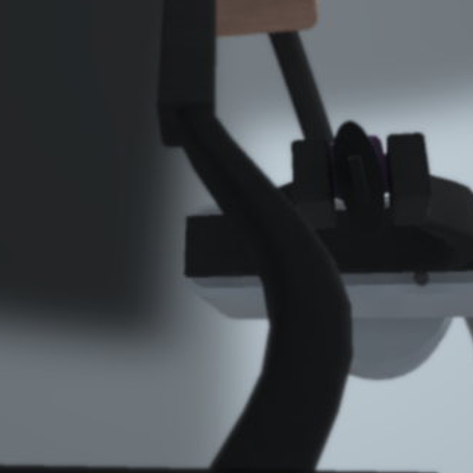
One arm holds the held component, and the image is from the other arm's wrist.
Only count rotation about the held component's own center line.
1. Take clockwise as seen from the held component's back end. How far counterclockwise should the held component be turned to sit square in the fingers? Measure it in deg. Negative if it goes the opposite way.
7
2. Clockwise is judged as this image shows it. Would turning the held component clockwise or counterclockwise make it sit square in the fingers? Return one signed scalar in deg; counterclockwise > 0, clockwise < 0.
-7
